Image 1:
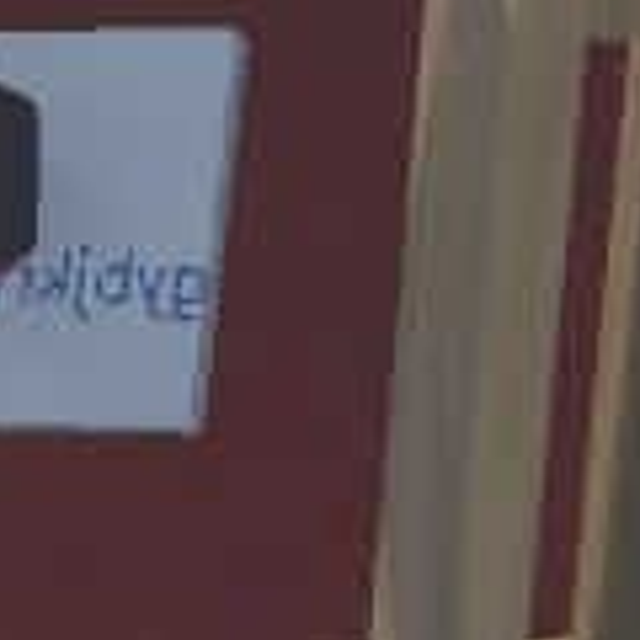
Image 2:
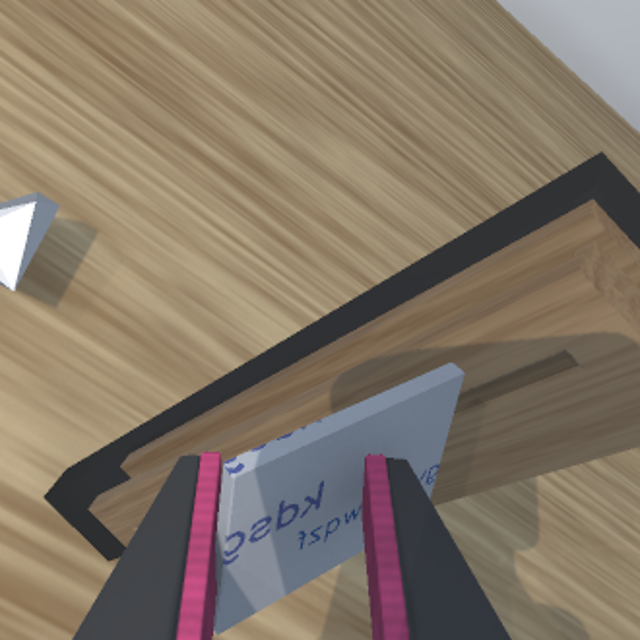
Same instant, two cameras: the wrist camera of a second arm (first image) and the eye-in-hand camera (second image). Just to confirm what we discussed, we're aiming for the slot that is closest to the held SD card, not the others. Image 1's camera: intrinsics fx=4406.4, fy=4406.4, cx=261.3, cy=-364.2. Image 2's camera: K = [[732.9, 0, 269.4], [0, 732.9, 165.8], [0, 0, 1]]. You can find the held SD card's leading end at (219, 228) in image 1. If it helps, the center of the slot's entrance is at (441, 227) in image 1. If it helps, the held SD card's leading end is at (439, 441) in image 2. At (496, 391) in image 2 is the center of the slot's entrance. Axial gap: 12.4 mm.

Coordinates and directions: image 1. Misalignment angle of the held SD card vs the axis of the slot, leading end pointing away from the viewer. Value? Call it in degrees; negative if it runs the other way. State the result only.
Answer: -32.1
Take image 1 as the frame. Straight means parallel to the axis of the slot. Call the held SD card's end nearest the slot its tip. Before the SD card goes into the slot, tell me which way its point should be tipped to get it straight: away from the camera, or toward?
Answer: Away
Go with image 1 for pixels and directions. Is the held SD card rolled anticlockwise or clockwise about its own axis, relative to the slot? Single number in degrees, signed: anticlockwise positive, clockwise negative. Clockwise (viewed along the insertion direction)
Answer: 39.9
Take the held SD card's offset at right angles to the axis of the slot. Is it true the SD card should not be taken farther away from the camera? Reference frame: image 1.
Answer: Yes
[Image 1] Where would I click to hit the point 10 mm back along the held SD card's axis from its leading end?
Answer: (67, 227)
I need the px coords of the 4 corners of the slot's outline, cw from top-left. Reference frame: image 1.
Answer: (454, 24), (462, 41), (428, 427), (421, 406)
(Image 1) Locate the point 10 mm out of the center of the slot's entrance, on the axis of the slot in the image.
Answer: (272, 226)
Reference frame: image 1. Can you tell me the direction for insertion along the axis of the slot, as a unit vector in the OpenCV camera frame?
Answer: [0.99, 0.03, 0.14]
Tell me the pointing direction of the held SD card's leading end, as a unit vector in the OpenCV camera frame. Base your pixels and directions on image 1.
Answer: [0.92, -0.05, -0.40]
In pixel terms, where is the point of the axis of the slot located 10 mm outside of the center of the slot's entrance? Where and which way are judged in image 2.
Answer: (480, 446)
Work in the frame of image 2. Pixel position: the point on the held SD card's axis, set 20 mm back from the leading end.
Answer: (312, 506)
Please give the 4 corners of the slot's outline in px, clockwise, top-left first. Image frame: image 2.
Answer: (425, 410), (564, 354), (578, 368), (437, 423)
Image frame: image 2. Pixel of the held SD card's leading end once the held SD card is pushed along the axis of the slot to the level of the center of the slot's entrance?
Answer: (462, 373)
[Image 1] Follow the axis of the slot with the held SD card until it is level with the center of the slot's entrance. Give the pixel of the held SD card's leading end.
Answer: (425, 230)
